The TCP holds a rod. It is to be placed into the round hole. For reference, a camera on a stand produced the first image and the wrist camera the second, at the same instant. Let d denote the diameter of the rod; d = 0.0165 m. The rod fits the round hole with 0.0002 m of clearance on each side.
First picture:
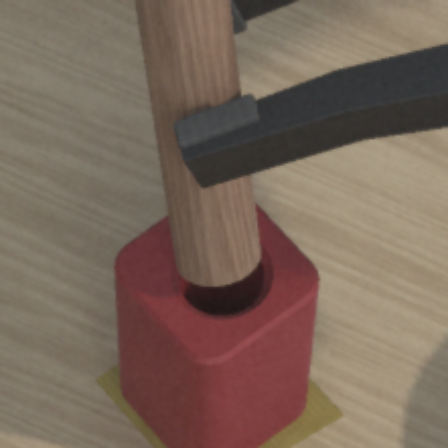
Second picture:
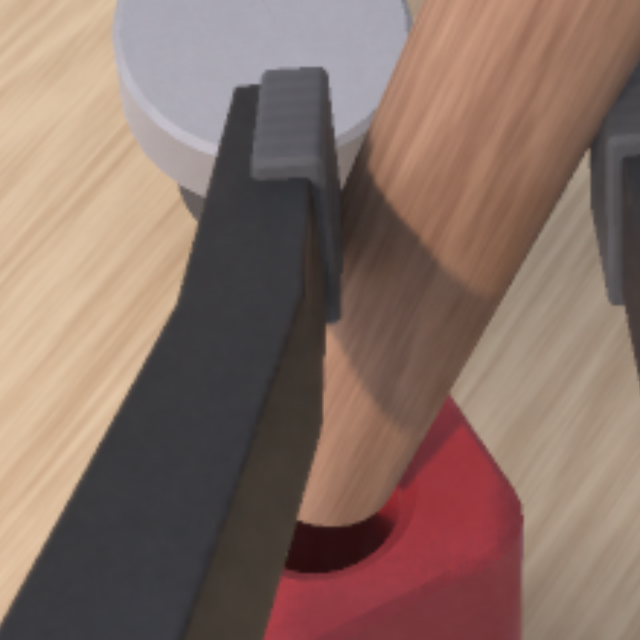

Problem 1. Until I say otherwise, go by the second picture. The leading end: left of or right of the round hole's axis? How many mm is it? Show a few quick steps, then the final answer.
Leading end at [318, 455], round hole at [318, 492]
Gap along the axis ≈ 5.9 mm
Pushed straight in, it lands at [323, 486]
Its miss has a component of 6.4 px right
Scale that way ≈ 9.87 px/mm
Offset = 6.4 / 9.87 = 0.6 mm
Answer: Right, 0.6 mm

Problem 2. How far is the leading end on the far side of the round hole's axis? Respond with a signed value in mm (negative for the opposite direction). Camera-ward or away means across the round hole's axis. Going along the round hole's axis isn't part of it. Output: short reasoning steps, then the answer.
The second picture: leading end at [318, 455], round hole at [318, 492]
The first picture: leading end at [218, 257], round hole at [221, 274]
Let g be the gap along the axis, d the offset away from the second picture's camera, and s the offset to the right in the second picture
s ≈ 0.7 mm
In the second picture it looks 3.6 mm out along the axis: 0.52 g + 0.85 d = 3.6
In the first picture it looks 3.1 mm out along the axis: 0.47 g - 0.32 d + 0.82 s = 3.1
Solving: g = 5.8 mm, d = 0.7 mm
Answer: 0.7
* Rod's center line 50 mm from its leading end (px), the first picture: [189, 50]
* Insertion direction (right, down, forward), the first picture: [0.15, 0.32, 0.94]
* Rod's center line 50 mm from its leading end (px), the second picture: [494, 100]
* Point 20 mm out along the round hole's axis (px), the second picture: [298, 380]
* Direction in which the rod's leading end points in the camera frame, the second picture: [-0.33, 0.61, 0.72]
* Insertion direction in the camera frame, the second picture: [0.03, 0.59, 0.80]
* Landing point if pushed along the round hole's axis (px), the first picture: [217, 272]

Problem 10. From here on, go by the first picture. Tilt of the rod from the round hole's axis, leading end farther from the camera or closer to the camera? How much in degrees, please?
Closer, 20°

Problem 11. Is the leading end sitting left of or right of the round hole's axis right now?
Left
